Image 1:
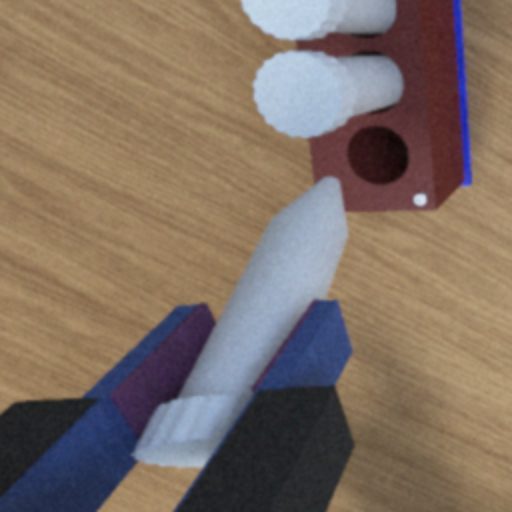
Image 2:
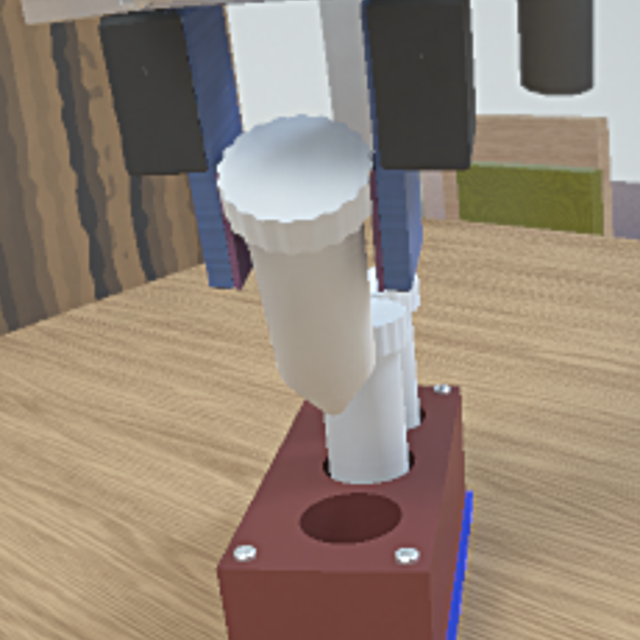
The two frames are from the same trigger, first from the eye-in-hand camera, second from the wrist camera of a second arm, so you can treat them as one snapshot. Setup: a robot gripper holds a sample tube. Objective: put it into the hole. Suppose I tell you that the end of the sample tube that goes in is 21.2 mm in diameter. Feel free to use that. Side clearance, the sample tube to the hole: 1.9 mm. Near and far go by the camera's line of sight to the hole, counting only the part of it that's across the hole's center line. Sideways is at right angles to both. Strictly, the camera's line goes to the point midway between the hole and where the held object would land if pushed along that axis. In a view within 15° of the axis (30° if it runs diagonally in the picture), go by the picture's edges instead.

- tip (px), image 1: (330, 181)
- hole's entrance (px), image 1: (378, 155)
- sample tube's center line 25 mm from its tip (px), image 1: (302, 247)
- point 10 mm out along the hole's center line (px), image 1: (365, 162)
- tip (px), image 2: (334, 405)
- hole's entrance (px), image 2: (350, 517)
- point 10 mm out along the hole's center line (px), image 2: (347, 480)
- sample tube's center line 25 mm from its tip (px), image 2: (323, 340)
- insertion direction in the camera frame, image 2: [0.13, 0.92, 0.37]
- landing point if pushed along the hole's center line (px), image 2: (345, 519)
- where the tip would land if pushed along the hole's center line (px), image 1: (376, 158)
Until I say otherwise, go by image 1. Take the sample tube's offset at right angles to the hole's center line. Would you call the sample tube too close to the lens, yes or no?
No
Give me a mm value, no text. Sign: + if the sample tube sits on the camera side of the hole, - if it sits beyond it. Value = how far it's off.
-1.4
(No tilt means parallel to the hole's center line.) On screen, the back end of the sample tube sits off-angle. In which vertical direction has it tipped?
Down
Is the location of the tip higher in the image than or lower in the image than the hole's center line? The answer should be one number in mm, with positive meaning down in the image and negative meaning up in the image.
0.7
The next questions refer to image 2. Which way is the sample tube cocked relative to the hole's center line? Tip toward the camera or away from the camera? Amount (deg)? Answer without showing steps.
35 degrees away
